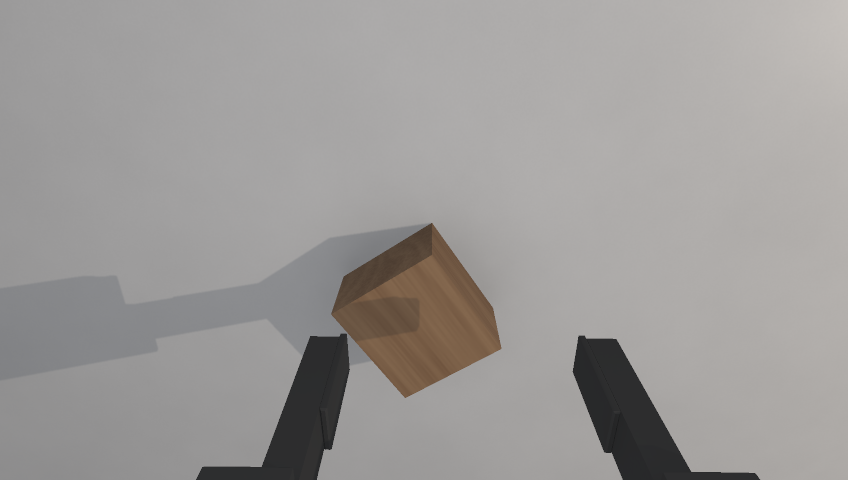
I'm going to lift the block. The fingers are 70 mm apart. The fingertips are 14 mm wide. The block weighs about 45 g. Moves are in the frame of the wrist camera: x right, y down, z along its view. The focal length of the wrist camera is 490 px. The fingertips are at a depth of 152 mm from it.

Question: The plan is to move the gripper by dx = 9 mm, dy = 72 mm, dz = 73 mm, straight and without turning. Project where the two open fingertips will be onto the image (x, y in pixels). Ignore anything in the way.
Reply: (393, 473) and (546, 475)

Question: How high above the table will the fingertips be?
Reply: 34 mm

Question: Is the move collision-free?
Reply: Yes.

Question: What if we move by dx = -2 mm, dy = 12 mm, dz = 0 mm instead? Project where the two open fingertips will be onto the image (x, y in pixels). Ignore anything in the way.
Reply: (340, 389) and (567, 391)
